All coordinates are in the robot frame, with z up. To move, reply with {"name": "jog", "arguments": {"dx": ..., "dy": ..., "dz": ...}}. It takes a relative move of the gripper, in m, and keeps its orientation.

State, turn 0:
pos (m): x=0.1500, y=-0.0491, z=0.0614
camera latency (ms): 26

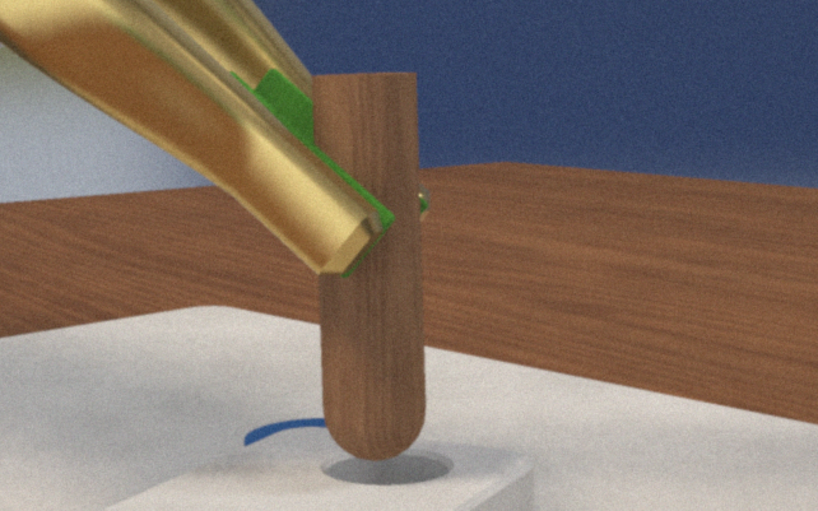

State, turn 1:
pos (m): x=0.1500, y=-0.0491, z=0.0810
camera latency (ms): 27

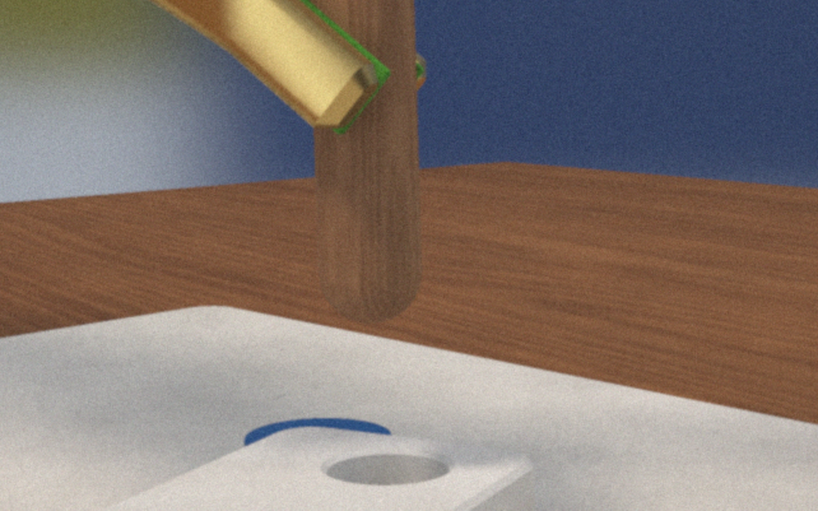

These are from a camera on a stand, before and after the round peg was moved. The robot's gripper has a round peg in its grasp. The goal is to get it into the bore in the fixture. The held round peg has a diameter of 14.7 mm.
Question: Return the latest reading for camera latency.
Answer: 27 ms
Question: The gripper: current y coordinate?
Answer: -0.0491
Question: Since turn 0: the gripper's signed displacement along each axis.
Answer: x=0.0000, y=0.0000, z=0.0196
